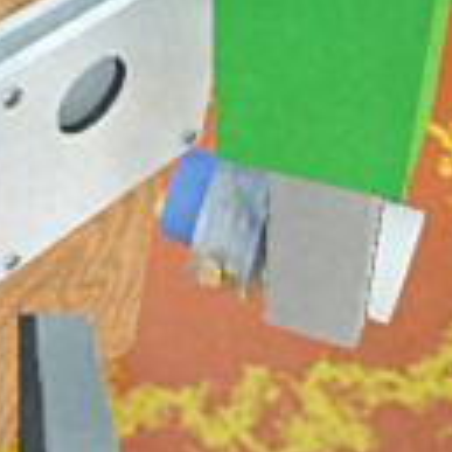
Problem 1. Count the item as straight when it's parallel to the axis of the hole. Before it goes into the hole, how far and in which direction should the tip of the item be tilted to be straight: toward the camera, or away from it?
10° away from the camera

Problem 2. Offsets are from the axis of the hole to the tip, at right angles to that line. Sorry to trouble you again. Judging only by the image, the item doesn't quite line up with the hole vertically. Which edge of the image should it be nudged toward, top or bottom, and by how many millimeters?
Top, 4.2 mm

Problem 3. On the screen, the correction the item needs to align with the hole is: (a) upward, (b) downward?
(a) upward

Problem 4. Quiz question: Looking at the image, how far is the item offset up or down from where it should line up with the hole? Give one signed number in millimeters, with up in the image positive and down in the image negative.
-4.2 mm

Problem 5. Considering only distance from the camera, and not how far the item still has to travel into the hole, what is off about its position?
It is too far from the camera

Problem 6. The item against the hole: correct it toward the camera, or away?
toward the camera

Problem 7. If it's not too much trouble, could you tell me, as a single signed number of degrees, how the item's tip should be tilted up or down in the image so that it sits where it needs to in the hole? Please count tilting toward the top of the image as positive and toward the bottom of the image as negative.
+21°
